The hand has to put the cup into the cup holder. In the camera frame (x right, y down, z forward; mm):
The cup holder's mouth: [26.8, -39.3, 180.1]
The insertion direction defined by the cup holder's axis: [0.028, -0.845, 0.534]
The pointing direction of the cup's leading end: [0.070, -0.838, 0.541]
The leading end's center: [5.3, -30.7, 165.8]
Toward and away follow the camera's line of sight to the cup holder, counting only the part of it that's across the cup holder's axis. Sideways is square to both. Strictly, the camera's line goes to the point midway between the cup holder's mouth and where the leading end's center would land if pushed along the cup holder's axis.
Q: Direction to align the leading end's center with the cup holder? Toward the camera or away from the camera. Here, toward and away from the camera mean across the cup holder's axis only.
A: away

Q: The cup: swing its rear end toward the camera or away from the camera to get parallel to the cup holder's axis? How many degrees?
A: away, 1 degree

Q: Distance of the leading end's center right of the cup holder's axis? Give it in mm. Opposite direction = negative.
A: -20.3

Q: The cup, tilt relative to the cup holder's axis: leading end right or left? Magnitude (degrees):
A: right, 2 degrees
